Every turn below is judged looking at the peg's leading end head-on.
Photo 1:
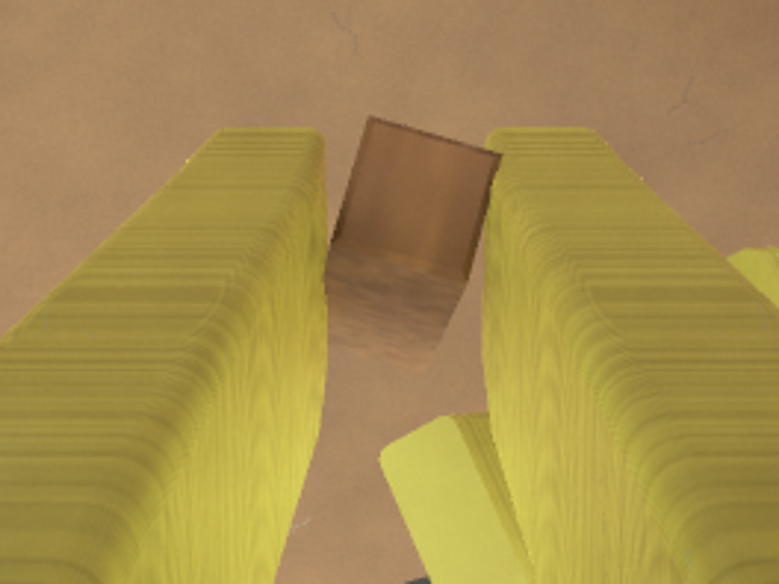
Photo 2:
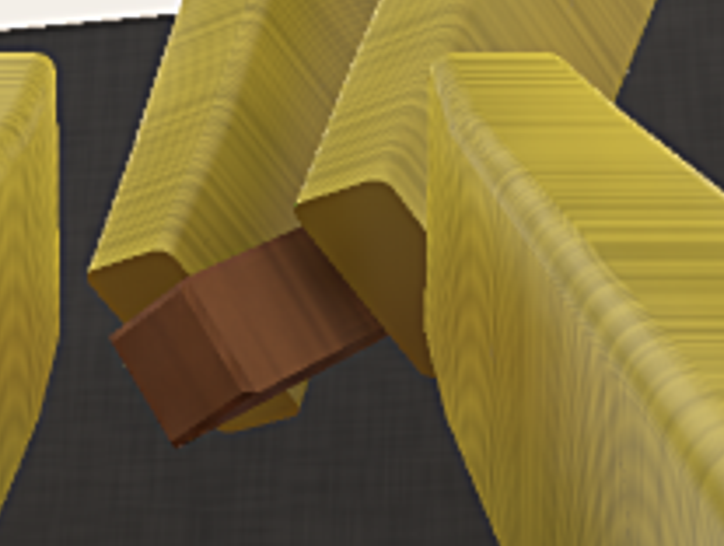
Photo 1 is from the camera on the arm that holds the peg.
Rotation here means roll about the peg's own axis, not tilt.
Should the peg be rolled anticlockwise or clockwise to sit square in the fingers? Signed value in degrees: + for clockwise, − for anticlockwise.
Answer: 15

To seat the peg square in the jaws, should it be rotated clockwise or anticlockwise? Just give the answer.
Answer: clockwise
